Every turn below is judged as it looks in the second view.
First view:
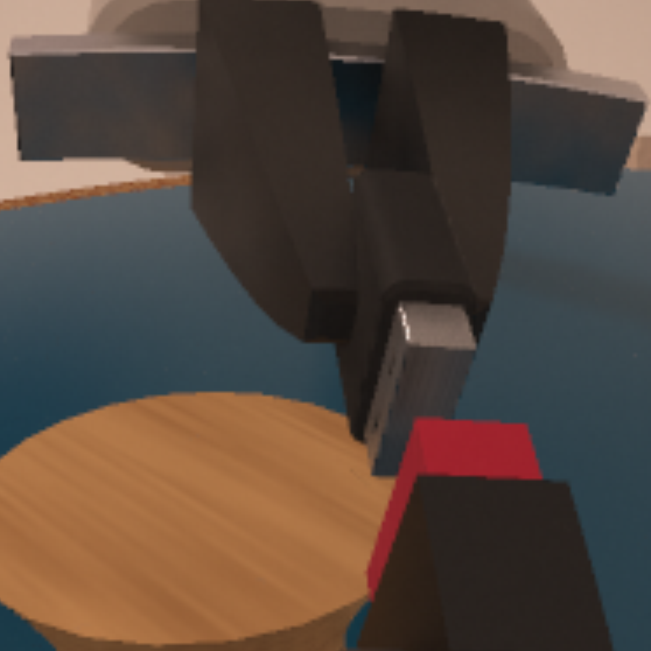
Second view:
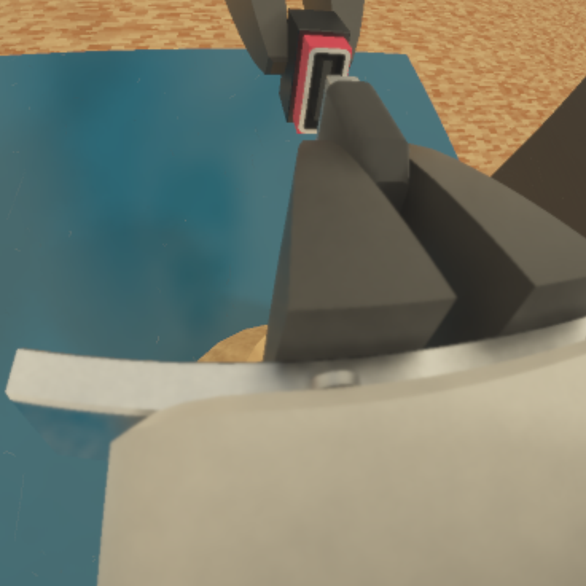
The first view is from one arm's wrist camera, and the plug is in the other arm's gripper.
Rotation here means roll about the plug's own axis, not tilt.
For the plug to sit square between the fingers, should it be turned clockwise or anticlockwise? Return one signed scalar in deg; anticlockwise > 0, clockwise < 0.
0
